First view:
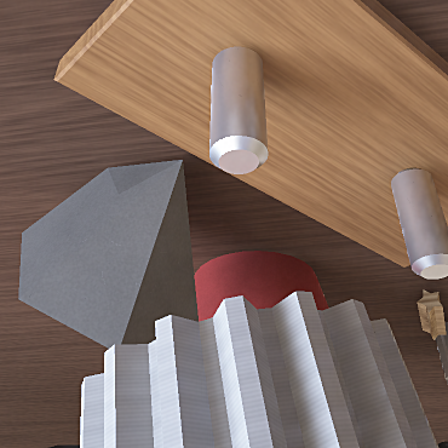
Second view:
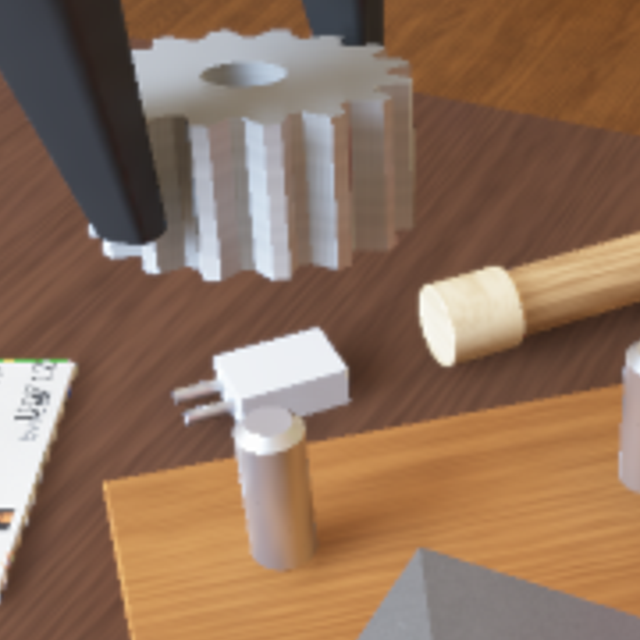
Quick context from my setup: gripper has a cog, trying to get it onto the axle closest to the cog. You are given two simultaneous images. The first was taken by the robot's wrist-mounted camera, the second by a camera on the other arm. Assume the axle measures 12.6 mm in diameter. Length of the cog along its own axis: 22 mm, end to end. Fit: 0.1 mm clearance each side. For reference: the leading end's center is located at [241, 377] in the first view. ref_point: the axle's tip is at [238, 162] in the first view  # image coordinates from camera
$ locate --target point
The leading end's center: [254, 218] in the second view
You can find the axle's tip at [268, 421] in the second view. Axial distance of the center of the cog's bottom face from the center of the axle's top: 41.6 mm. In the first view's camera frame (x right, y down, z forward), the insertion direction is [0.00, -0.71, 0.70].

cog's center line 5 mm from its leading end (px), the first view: [247, 410]
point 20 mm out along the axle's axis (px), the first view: [239, 248]
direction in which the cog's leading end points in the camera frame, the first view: [-0.16, -0.64, 0.75]
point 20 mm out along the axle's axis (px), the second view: [255, 327]
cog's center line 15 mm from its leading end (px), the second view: [247, 123]
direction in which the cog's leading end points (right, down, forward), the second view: [0.00, 0.84, 0.55]
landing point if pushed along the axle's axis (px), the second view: [280, 426]
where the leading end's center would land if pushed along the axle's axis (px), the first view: [238, 169]
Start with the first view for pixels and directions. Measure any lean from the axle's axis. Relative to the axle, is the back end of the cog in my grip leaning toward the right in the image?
Yes
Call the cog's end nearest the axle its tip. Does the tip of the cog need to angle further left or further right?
Further right
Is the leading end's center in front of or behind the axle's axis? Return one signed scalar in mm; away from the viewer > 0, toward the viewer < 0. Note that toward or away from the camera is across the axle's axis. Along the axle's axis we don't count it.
+3
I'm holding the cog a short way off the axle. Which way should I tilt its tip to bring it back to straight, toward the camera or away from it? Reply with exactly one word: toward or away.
toward
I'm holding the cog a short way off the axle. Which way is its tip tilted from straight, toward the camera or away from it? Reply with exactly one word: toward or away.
away
